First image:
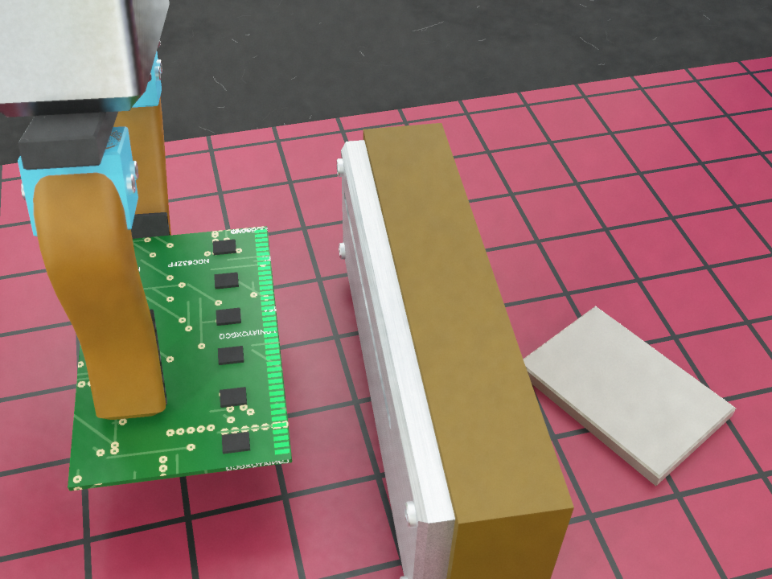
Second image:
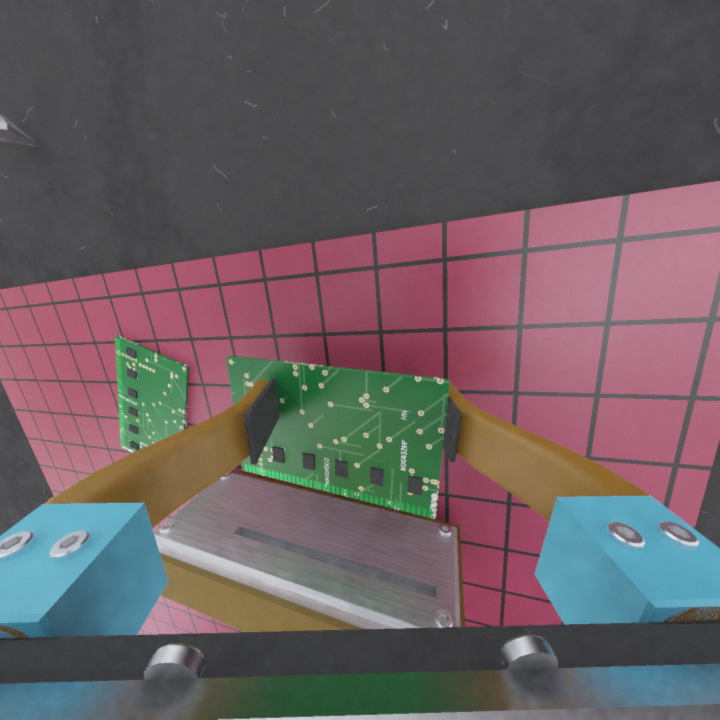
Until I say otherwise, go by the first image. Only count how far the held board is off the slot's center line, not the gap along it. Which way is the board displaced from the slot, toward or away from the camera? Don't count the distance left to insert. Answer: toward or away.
away
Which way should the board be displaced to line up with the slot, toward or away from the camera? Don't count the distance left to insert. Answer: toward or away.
toward
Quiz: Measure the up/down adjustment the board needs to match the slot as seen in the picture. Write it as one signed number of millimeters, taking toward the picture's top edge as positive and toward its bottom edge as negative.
+7.2 mm
